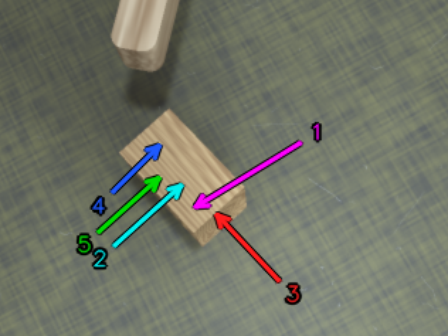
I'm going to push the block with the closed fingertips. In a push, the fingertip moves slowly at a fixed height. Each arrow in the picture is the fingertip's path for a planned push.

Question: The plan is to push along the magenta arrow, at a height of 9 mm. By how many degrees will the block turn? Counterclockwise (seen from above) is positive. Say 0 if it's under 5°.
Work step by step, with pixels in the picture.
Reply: The push goes from [300, 143] to [196, 206].
In the picture, it goes mostly left.
The center of mass is at [186, 181]. Projected to the push's height, it's at [188, 185].
The push's line passes below the center of mass.
Pushing left, below the center of mass, turns it clockwise.
Answer: -72
